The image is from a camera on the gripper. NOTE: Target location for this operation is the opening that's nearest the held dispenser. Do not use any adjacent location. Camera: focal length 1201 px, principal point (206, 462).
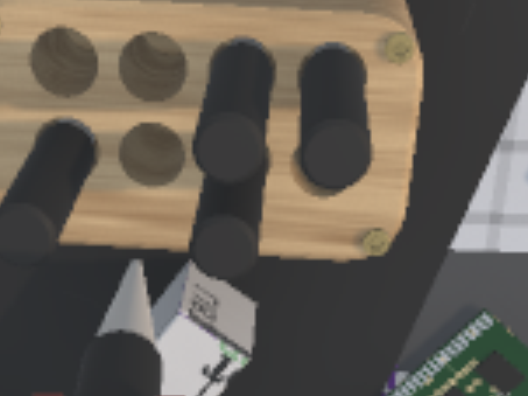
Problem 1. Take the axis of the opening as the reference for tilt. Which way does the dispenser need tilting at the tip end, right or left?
Right

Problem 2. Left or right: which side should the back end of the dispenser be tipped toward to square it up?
Left

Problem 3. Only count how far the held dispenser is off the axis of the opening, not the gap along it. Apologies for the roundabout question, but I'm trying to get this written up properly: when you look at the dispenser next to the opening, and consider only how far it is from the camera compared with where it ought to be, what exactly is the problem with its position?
It's too far from the camera

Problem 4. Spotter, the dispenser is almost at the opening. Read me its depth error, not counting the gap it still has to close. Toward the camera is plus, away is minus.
-4 mm

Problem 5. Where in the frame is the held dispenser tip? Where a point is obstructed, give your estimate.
(136, 265)

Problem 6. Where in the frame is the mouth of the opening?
(151, 155)

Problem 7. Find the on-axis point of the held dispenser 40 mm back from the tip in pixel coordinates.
(121, 375)

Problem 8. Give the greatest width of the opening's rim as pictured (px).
67 px

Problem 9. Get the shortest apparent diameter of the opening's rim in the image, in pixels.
64 px

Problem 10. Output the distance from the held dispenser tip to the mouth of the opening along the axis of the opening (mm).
44 mm

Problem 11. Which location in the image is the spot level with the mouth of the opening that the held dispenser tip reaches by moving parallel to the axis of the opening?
(163, 176)

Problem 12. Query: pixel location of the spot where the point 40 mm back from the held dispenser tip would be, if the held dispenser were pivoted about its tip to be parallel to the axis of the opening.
(102, 378)
